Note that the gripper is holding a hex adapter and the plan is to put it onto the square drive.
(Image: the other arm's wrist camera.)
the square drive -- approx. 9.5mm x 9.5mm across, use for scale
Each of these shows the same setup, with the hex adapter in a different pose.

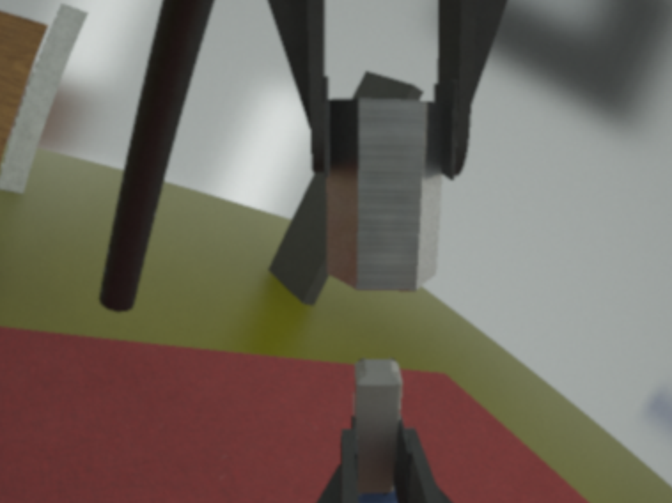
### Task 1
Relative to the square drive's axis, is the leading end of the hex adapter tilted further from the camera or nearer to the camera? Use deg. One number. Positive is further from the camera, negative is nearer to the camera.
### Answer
0
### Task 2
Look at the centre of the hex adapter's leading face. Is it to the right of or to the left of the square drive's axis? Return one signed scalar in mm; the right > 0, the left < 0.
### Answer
0

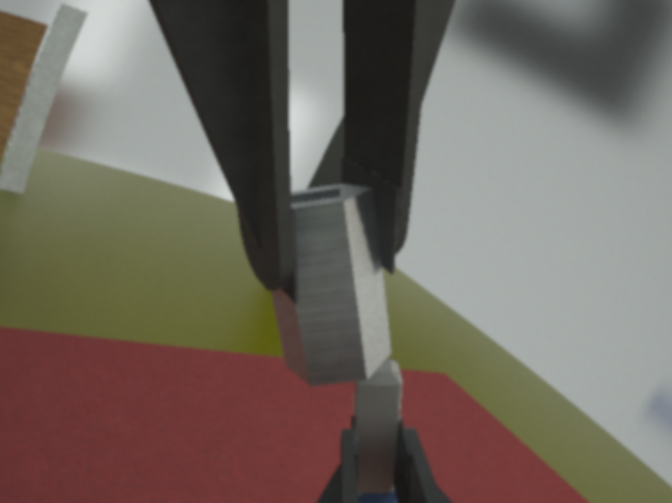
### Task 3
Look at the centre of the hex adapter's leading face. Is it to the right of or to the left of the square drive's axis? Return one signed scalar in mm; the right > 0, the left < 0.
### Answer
-8

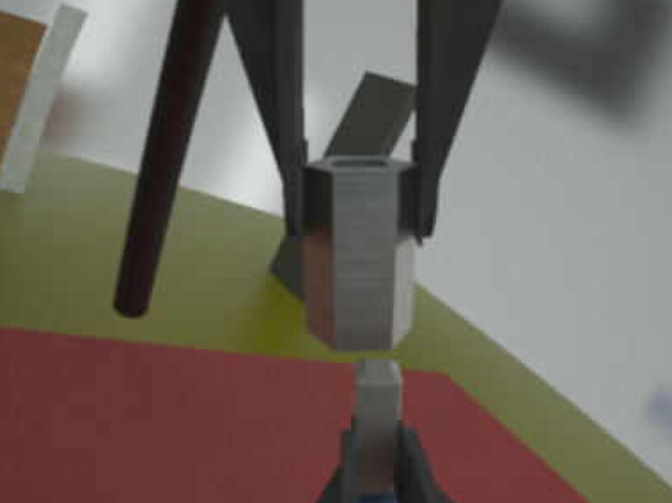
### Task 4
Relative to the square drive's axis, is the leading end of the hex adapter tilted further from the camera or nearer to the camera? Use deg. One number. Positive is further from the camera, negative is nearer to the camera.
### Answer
2
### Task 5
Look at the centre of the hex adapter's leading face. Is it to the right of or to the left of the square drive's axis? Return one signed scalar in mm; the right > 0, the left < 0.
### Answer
-4
